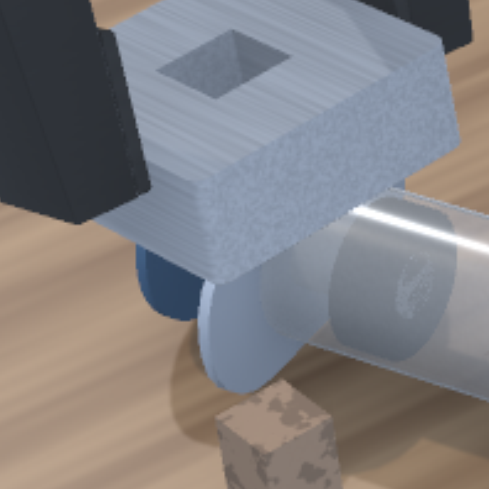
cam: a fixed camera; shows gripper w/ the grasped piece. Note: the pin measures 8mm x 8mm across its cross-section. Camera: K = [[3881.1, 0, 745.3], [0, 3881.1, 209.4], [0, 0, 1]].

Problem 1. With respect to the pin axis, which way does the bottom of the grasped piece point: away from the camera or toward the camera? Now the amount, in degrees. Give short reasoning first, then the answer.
Bottom at [246, 166]
10 mm back along its center line: [225, 72]
If it were straight, that would be at [232, 76]
The difference has a component of 5.5 px away from the camera
At about 6.28 px/mm, that's 5.5 / 6.28 = 0.9 mm
Its top leans asin(0.9 / 10) = 5° that way, so its bottom points toward the camera
=> Toward, 5°

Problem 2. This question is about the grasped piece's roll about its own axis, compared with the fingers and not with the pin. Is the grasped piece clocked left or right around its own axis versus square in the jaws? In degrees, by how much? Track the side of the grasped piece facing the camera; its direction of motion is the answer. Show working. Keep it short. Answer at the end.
Across its bottom, its midline runs from [121, 238] to [366, 97]
Square in the fingers, that would run from [122, 238] to [365, 97]
So it's rolled about 1° left
=> Left, 1°

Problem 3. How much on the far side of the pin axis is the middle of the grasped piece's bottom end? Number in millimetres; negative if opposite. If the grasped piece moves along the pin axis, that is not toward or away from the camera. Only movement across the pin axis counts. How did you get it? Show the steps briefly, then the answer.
Bottom at [246, 166], pin at [273, 416]
Gap along the axis ≈ 28.8 mm
Pushed straight on, it lands at [284, 409]
Its miss has a component of 4.8 px away from the camera
Scale that way ≈ 6.63 px/mm
Offset = 4.8 / 6.63 = 0.7 mm
=> 0.7

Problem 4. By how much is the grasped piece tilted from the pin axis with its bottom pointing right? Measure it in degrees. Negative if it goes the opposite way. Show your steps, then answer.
Bottom at [246, 166]
10 mm back along its center line: [225, 72]
If it were straight, that would be at [232, 76]
The difference has a component of 6.3 px left
At about 11.3 px/mm, that's 6.3 / 11.3 = 0.6 mm
Its top leans asin(0.6 / 10) = 3° that way, so its bottom points right
=> 3

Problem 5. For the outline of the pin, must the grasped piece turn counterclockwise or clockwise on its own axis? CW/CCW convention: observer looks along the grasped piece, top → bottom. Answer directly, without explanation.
Clockwise
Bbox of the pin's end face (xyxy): [214, 378, 332, 455]
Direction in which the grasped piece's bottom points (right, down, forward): [0.12, 0.84, 0.53]
